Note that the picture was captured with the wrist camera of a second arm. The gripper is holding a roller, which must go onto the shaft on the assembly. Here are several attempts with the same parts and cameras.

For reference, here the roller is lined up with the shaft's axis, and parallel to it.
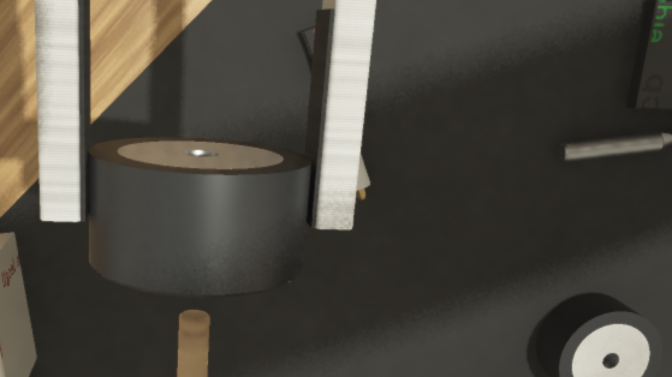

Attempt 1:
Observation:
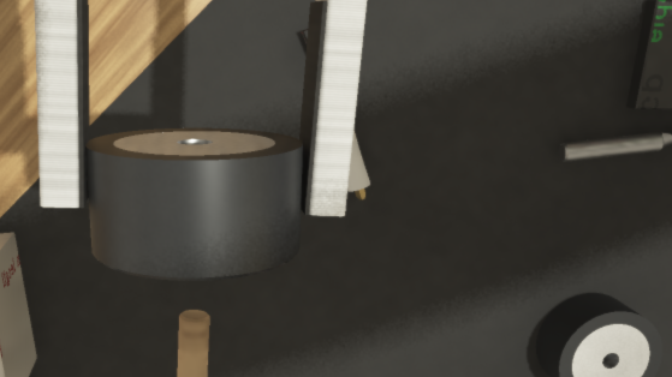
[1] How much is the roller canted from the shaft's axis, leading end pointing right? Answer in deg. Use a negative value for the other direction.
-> 3
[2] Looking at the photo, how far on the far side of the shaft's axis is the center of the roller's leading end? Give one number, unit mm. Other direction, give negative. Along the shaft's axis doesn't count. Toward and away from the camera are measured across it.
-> 4.5
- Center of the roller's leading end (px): (196, 249)
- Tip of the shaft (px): (194, 314)
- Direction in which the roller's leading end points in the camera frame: [0.00, 0.95, 0.32]

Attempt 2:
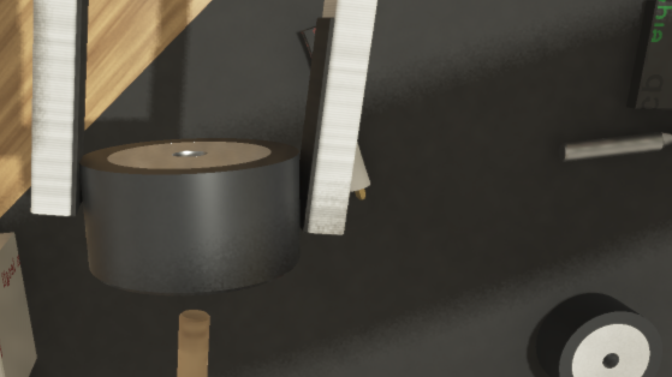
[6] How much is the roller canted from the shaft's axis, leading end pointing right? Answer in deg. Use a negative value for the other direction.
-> 5
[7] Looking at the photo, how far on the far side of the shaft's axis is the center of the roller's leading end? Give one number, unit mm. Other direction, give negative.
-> 1.9
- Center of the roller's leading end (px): (195, 261)
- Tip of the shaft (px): (194, 314)
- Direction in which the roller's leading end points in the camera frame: [0.03, 0.95, 0.32]

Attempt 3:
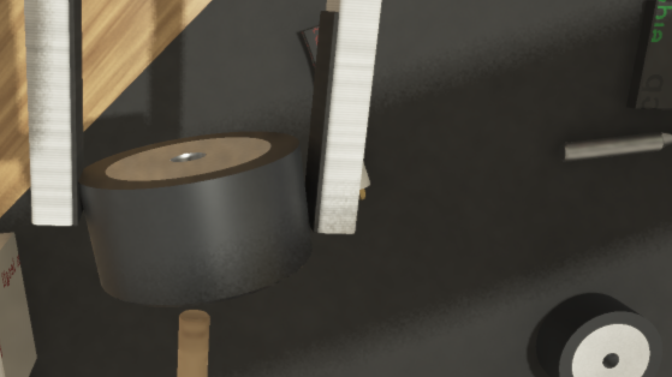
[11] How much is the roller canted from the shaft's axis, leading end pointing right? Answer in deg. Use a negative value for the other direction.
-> 12
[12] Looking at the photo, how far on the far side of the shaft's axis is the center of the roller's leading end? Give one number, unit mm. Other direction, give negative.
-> -0.6
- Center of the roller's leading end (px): (207, 264)
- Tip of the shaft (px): (194, 314)
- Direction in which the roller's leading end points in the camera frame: [0.14, 0.92, 0.36]

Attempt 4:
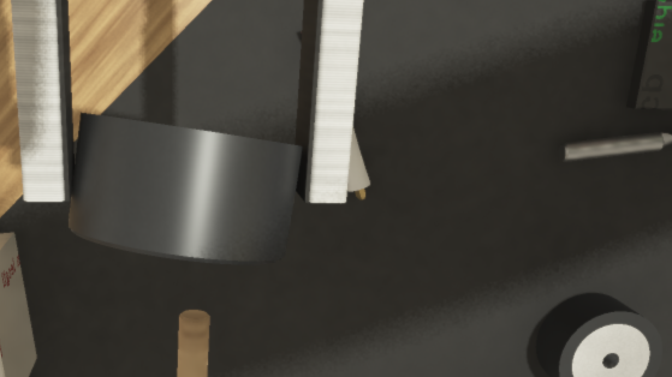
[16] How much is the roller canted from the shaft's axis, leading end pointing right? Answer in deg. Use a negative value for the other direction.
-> -6
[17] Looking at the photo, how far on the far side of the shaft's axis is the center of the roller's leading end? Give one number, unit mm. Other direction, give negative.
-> -1.6
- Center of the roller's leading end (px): (177, 242)
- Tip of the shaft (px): (194, 314)
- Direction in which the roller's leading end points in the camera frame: [-0.15, 0.97, 0.17]

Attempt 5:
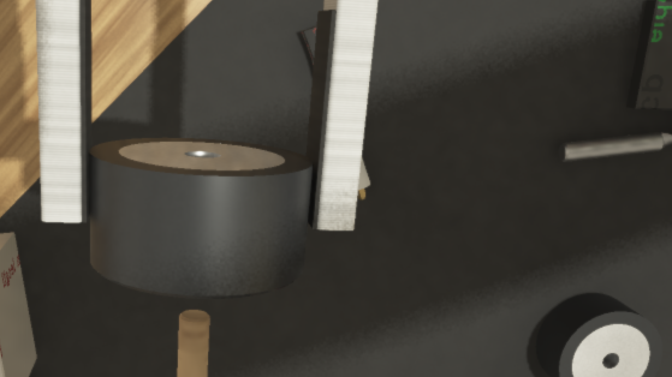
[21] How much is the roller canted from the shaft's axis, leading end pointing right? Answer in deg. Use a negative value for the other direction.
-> 0
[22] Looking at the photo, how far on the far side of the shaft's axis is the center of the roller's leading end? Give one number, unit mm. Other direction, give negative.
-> -0.1
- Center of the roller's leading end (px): (197, 263)
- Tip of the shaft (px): (194, 314)
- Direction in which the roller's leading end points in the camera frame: [-0.06, 0.95, 0.31]

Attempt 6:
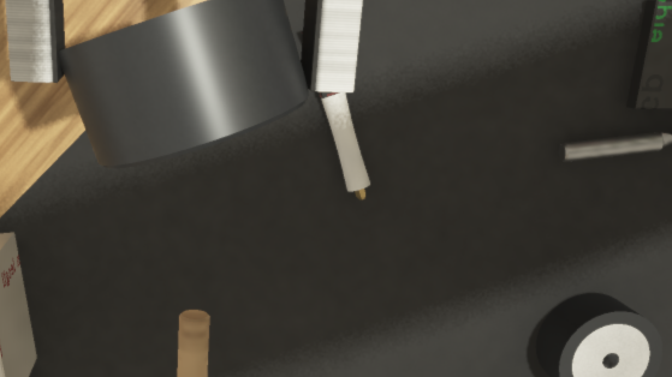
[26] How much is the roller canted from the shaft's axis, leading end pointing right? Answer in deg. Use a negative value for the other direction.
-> 21
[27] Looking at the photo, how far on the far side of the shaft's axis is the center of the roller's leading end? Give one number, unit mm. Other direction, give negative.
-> 2.2
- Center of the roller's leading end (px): (204, 130)
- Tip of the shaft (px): (194, 314)
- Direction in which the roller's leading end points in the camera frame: [0.30, 0.90, 0.32]
